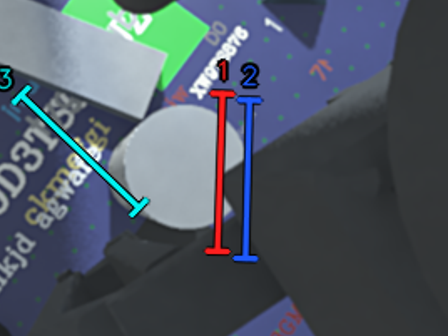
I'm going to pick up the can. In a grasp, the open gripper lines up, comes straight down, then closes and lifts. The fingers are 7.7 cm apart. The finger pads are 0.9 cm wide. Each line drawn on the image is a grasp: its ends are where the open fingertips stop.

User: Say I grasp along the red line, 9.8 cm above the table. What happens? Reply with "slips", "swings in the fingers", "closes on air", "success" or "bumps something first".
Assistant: slips
